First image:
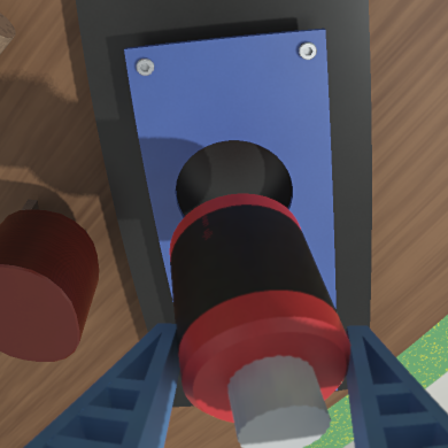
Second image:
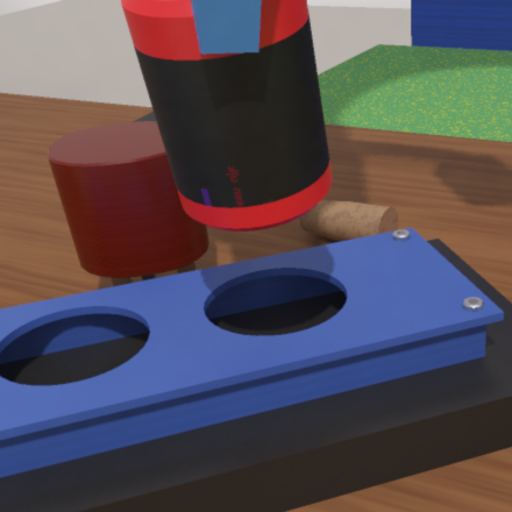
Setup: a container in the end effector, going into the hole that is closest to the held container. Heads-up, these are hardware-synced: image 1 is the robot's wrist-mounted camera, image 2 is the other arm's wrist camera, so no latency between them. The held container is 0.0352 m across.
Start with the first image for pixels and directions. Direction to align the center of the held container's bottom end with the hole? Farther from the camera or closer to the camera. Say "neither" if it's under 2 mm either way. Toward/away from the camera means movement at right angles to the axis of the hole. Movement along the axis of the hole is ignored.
neither
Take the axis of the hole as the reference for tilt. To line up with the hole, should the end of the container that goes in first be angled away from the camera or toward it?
away
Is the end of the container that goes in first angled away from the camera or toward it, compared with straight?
toward
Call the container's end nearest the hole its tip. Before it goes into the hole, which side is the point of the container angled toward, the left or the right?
It's angled toward the left.
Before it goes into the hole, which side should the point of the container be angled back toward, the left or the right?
It should be angled back toward the right.
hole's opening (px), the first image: (234, 194)
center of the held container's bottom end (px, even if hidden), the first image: (235, 244)
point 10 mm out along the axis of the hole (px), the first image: (234, 210)
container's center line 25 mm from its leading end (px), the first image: (252, 311)
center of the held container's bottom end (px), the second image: (258, 195)
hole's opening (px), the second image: (275, 299)
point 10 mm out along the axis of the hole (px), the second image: (270, 262)
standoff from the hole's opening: 27 mm
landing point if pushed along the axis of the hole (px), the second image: (273, 299)
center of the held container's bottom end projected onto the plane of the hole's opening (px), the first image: (234, 196)
